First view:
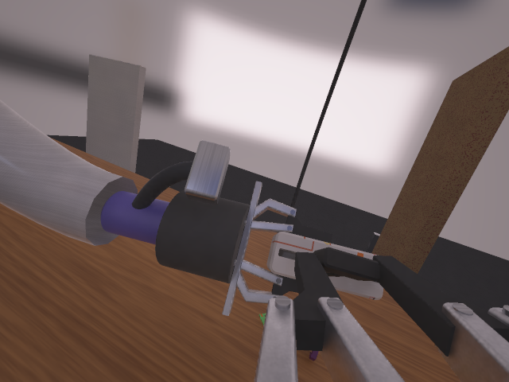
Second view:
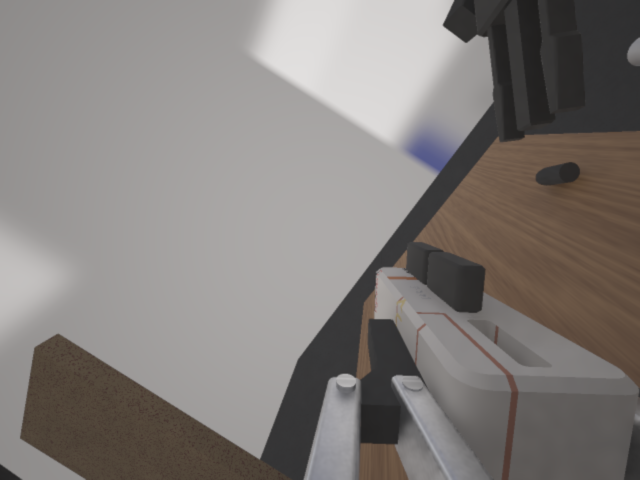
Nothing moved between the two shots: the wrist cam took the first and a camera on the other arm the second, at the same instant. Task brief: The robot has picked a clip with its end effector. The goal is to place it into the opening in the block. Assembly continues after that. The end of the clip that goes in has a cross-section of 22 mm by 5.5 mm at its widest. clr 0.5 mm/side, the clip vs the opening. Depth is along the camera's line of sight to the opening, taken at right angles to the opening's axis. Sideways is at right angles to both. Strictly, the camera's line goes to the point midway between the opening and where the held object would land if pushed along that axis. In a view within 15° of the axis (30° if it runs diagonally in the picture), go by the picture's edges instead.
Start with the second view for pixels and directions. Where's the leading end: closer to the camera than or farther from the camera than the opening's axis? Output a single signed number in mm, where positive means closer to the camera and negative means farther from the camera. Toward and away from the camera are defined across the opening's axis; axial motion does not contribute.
-7
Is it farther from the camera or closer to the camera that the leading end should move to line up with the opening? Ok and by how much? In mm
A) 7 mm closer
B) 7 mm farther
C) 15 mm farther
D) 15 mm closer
A
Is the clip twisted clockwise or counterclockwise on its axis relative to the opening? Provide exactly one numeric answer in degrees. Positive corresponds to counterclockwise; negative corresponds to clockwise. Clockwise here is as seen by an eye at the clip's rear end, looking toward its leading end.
-1
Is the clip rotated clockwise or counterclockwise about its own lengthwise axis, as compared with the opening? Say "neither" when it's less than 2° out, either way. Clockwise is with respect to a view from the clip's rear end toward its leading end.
neither
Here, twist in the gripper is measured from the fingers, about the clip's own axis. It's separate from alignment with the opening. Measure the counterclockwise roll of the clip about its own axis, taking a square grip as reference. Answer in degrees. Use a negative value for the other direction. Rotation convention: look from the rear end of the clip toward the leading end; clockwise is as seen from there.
-12
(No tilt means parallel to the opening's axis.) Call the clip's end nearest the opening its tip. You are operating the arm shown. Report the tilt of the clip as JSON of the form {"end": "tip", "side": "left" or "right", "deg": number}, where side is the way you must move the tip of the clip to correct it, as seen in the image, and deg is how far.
{"end": "tip", "side": "left", "deg": 10}
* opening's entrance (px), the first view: (292, 255)
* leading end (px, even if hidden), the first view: (312, 267)
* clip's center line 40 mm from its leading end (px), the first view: (348, 264)
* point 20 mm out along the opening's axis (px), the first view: (297, 255)
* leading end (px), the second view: (536, 127)
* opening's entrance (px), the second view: (502, 339)
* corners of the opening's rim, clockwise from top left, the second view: (465, 319), (489, 320), (555, 367), (522, 366)
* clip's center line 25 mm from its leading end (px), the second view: (524, 19)
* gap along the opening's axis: 50 mm
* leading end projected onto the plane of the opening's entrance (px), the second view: (513, 331)
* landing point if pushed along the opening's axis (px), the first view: (296, 263)
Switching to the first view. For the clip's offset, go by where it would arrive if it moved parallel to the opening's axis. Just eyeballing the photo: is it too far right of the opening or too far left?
It's too far right.
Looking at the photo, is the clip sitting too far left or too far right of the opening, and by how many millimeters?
Too far right, 3 mm
